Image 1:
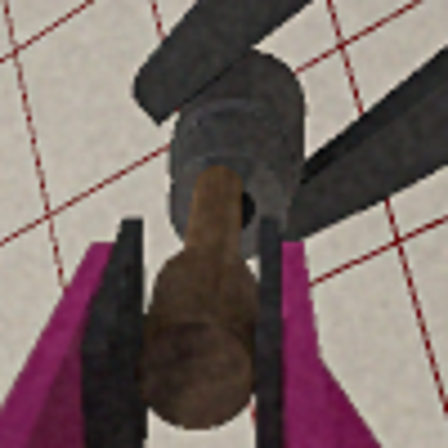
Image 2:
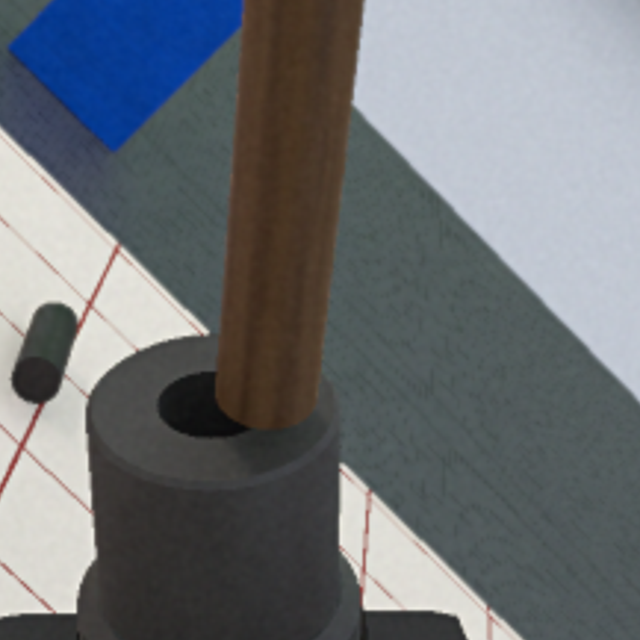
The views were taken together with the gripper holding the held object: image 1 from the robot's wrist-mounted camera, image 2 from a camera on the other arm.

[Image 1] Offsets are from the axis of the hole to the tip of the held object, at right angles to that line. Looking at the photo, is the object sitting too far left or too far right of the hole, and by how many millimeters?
Too far left, 2 mm
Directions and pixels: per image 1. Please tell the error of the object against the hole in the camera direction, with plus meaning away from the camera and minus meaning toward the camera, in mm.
-3 mm
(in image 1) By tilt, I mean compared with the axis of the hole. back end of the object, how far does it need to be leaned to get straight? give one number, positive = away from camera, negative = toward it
+8°
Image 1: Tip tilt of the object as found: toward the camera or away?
As found, the tip is tilted 8° away from the camera.
